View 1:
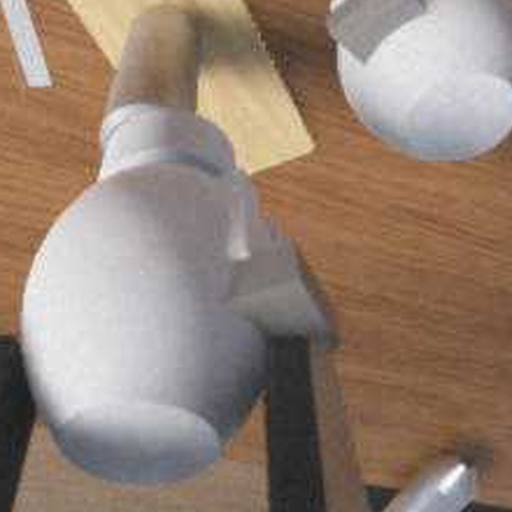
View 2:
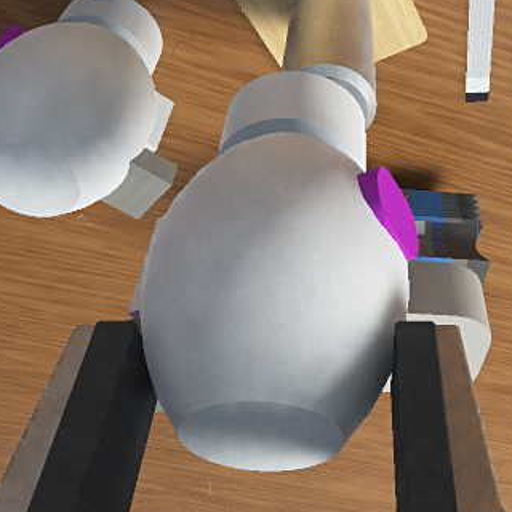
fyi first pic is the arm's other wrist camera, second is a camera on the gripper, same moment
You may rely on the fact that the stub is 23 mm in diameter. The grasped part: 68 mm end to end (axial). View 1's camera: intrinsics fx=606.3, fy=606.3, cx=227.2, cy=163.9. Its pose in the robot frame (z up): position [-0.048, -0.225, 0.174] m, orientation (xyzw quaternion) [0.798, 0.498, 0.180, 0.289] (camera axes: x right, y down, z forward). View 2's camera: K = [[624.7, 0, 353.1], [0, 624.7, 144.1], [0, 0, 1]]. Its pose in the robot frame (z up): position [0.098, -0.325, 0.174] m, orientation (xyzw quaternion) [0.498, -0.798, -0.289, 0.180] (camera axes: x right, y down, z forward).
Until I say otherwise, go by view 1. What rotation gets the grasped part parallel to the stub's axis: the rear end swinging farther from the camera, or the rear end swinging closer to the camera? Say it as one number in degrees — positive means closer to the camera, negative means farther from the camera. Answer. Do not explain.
-2.6
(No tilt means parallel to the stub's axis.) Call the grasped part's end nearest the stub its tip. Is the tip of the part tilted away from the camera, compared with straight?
Yes
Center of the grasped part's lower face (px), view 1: (171, 163)
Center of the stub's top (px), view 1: (146, 148)
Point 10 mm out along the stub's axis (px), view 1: (141, 175)
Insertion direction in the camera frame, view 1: [0.00, -0.64, 0.77]
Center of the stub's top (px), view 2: (326, 111)
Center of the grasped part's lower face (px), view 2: (296, 126)
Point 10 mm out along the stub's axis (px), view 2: (324, 139)
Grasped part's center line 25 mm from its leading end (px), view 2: (286, 211)
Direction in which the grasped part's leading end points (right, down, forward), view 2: [0.00, -0.67, 0.74]
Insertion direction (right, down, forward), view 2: [0.00, -0.64, 0.77]
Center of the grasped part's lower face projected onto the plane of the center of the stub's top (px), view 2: (298, 111)
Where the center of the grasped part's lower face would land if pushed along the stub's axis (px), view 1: (173, 148)
